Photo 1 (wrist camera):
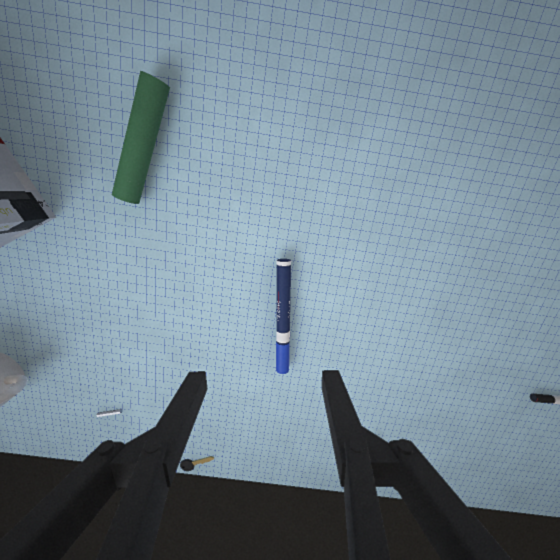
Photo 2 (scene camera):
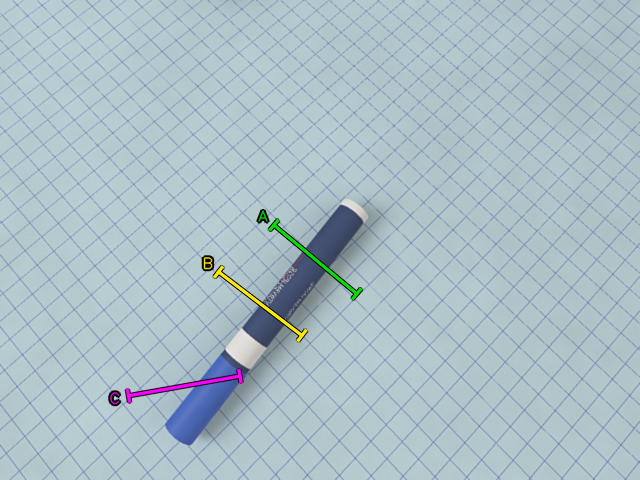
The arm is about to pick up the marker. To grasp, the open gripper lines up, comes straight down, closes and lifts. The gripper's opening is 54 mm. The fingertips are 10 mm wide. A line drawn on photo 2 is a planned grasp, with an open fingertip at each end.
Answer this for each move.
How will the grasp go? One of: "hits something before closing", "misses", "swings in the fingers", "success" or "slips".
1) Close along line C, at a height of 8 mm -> hits something before closing
